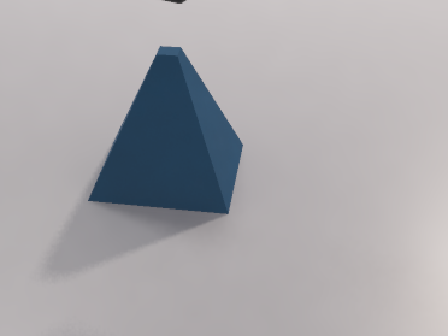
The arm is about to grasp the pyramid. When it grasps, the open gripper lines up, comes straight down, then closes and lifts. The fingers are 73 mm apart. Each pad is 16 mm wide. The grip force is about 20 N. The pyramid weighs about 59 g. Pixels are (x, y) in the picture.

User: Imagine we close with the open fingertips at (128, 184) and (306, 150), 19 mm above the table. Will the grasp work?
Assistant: No.
